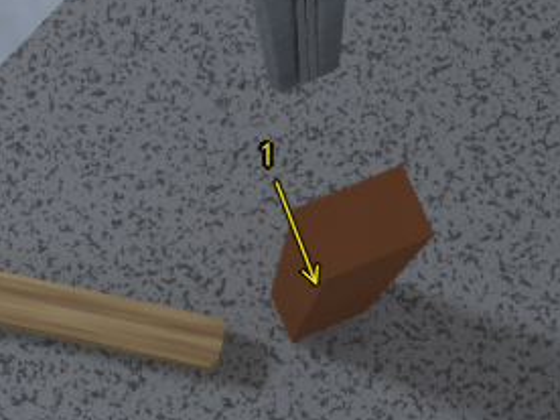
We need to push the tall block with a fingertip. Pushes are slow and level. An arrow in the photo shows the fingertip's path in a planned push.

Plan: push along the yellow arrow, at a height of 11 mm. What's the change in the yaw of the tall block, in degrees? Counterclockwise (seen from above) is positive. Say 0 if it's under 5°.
0
